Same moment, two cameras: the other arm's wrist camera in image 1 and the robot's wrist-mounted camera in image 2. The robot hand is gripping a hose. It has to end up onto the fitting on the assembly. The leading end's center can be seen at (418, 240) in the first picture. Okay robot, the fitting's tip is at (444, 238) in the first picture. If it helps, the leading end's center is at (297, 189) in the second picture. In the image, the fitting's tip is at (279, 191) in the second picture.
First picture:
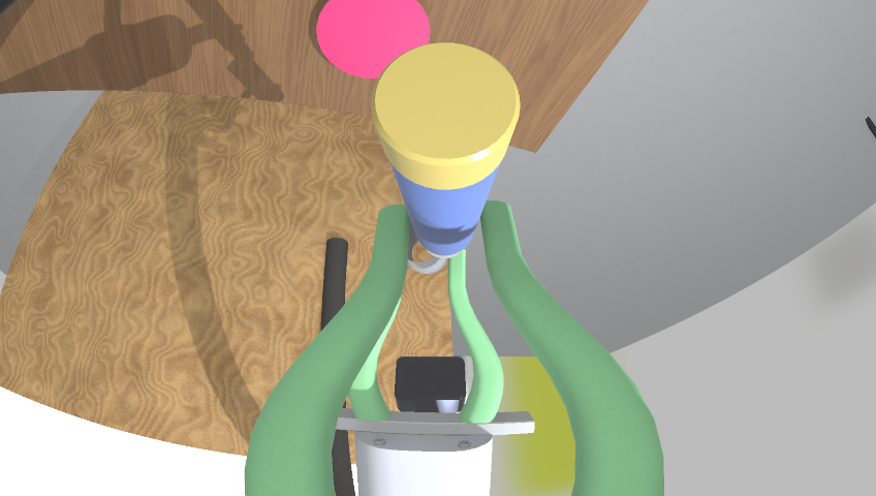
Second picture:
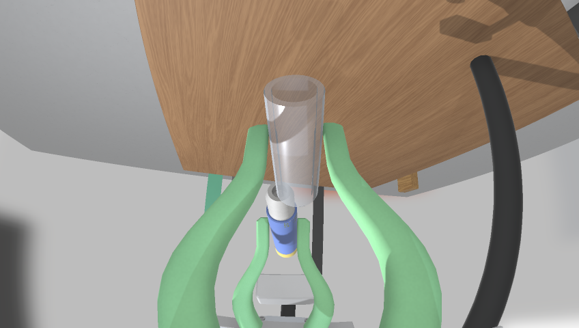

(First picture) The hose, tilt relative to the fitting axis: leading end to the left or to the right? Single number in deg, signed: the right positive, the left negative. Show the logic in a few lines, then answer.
Leading end at (418, 240)
50 mm back along its center line: (426, 252)
If it were straight, that would be at (425, 260)
The difference has a component of 1.0 px to the right
At about 2.14 px/mm, that's 1.0 / 2.14 = 0.5 mm
Its back end leans asin(0.5 / 50) = 1° that way, so its leading end points to the left
Answer: -1
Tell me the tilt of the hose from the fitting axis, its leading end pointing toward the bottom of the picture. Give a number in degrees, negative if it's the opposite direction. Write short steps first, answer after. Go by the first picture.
Leading end at (418, 240)
50 mm back along its center line: (426, 252)
If it were straight, that would be at (425, 260)
The difference has a component of 7.4 px toward the top of the picture
At about 2.12 px/mm, that's 7.4 / 2.12 = 3.5 mm
Its back end leans asin(3.5 / 50) = 4° that way, so its leading end points toward the bottom of the picture
Answer: 4
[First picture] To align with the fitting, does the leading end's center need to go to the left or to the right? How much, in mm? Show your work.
Leading end at (418, 240), fitting at (444, 238)
Gap along the axis ≈ 1.1 mm
Pushed straight on, it lands at (418, 239)
Its miss has a component of 25.9 px to the left
Scale that way ≈ 3.02 px/mm
Offset = 25.9 / 3.02 = 8.6 mm
Answer: 8.6 mm right
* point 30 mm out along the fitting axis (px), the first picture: (444, 252)
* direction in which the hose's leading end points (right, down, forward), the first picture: [-0.02, -0.10, -0.99]
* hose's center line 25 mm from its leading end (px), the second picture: (296, 153)
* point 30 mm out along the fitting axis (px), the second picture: (274, 150)
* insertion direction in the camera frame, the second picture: [0.03, 0.61, 0.79]
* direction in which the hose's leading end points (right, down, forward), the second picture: [0.04, 0.66, 0.75]
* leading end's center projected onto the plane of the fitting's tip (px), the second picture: (297, 191)
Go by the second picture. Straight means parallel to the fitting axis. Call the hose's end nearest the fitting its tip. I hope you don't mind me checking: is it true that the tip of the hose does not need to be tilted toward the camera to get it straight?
Yes
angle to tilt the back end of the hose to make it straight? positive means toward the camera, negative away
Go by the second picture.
+4°
